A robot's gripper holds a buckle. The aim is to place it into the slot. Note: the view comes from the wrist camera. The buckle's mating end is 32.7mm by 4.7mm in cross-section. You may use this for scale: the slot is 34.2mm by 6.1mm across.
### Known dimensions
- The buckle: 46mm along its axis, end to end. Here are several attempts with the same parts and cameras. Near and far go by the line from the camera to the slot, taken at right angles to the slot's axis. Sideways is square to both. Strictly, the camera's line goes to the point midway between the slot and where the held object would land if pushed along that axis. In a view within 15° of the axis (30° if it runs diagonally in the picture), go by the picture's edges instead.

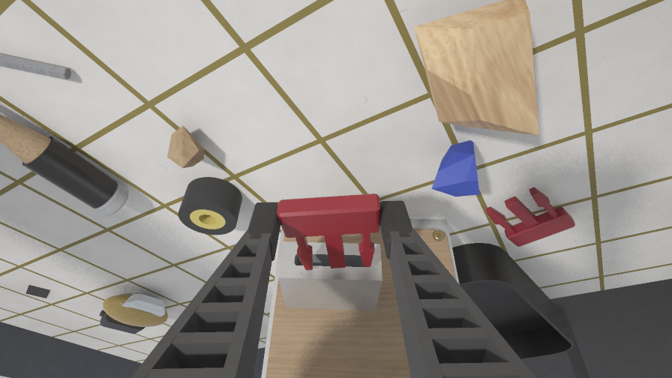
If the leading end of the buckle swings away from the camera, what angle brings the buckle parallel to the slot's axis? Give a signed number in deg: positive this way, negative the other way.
-1

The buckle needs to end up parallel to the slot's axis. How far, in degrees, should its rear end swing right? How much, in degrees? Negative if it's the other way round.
5

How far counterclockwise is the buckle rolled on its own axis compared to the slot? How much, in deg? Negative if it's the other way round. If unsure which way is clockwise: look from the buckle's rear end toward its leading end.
2

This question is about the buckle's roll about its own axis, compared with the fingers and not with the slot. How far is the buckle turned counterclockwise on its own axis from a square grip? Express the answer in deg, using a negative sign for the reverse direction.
0
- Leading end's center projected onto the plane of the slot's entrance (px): (337, 269)
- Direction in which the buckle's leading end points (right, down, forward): [0.08, 0.62, 0.78]
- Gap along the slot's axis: 6 mm

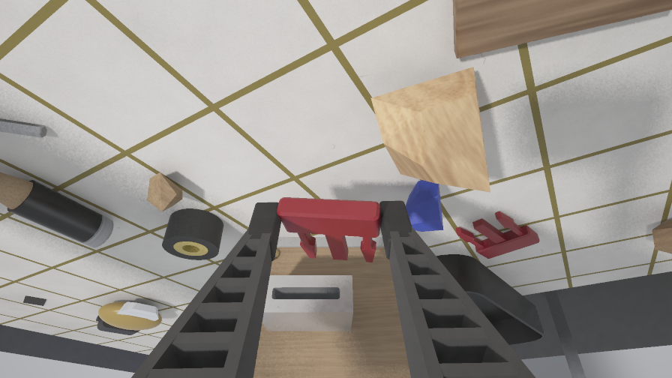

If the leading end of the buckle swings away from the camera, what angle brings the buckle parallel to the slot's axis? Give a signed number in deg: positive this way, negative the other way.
-3

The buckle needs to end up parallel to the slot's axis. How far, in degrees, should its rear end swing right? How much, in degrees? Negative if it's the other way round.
7

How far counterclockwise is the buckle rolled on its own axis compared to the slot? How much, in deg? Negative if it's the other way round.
-7

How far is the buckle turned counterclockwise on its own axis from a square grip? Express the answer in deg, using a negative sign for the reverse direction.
-8
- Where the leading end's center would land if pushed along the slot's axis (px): (340, 277)
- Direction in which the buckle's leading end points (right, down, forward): [0.12, 0.52, 0.85]
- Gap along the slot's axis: 27 mm

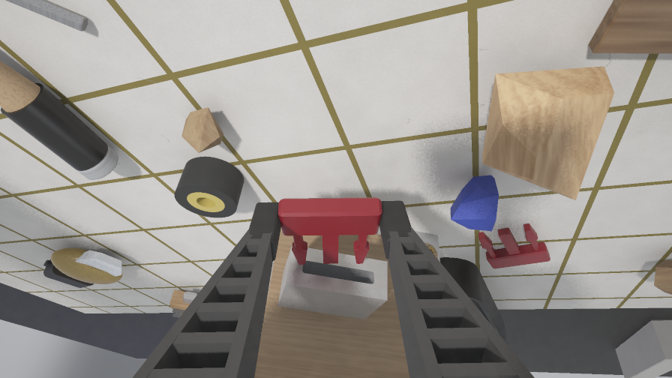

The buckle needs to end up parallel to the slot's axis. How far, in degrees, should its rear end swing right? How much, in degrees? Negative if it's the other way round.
12

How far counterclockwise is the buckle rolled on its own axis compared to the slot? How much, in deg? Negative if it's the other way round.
6

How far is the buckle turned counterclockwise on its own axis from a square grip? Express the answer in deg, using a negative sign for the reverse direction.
0
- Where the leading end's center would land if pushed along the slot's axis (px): (328, 263)
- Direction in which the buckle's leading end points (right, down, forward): [-0.01, 0.57, 0.82]
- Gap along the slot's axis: 6 mm

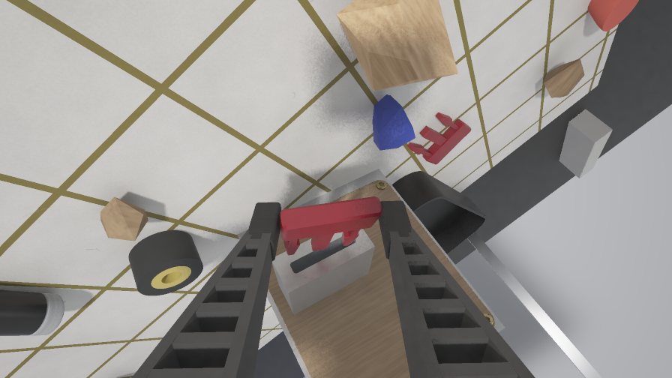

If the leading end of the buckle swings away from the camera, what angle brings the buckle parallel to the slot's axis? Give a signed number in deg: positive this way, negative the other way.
-11

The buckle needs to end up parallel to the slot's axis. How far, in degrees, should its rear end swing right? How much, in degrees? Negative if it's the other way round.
-7

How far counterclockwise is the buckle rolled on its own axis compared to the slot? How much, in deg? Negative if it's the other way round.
-17

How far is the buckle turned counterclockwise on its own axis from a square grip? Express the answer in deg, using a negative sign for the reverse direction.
11
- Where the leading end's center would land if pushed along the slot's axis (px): (318, 253)
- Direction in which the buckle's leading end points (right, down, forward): [-0.16, 0.40, 0.91]
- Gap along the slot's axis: 9 mm

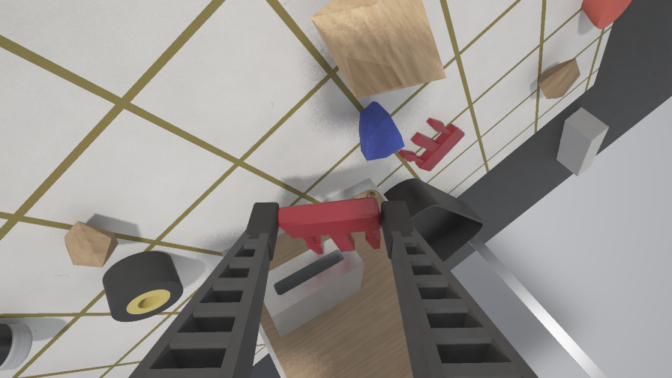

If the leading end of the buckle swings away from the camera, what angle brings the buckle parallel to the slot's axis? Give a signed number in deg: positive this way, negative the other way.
-9

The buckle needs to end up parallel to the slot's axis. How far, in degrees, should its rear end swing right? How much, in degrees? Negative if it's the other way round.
12

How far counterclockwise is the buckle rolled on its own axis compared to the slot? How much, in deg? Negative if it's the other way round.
-30

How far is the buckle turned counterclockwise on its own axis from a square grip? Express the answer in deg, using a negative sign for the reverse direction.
1
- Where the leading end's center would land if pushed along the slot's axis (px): (347, 250)
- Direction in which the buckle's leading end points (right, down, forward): [0.20, 0.41, 0.89]
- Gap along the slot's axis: 4 mm

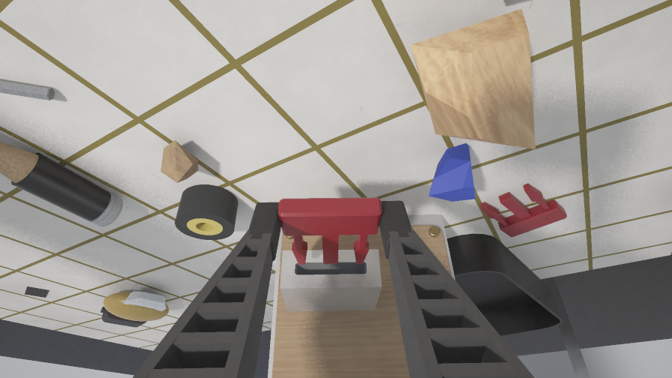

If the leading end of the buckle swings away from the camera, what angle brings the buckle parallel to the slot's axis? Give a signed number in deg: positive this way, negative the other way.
0

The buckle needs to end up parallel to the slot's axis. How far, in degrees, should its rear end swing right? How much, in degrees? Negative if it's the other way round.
0

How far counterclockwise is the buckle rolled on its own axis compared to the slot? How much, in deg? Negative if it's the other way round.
0

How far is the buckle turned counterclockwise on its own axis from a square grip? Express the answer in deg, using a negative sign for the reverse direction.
0
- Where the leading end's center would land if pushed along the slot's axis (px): (330, 268)
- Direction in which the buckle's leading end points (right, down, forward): [-0.01, 0.57, 0.82]
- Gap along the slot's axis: 10 mm

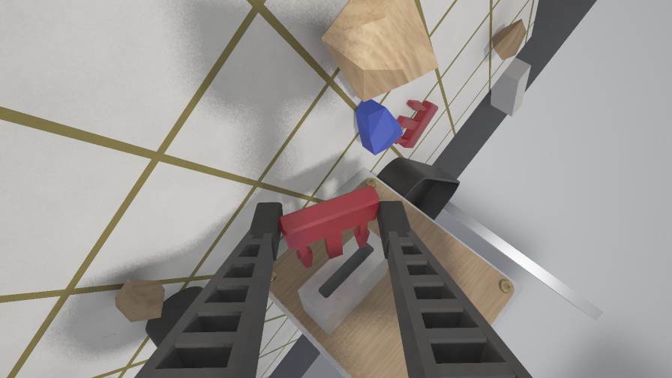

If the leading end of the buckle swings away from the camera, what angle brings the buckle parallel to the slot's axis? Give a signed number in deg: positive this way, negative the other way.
-3

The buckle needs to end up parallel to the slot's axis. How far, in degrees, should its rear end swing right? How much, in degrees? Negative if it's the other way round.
1

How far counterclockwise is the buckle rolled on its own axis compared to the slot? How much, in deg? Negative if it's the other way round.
-25

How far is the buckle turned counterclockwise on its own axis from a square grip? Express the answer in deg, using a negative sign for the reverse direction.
20
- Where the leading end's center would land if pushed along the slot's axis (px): (335, 262)
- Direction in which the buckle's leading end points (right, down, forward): [0.04, 0.49, 0.87]
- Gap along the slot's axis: 12 mm

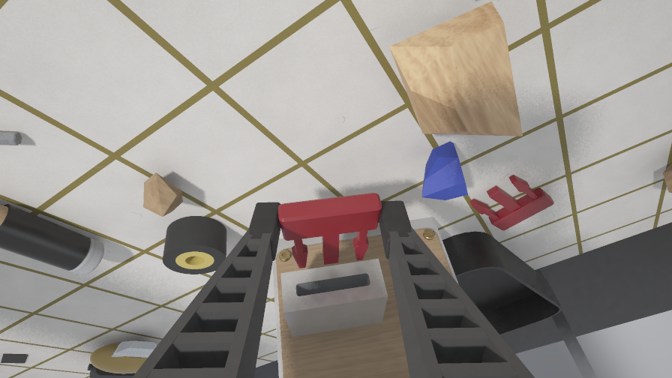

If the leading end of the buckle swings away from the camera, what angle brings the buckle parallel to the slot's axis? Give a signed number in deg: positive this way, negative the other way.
-3

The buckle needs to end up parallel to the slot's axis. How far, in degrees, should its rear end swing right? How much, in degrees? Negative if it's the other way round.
-1

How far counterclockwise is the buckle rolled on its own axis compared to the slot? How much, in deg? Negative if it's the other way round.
0

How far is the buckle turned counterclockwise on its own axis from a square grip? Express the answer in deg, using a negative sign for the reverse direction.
7
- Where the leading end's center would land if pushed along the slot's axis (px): (331, 268)
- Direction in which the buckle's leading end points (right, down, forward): [-0.01, 0.57, 0.82]
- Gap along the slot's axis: 9 mm
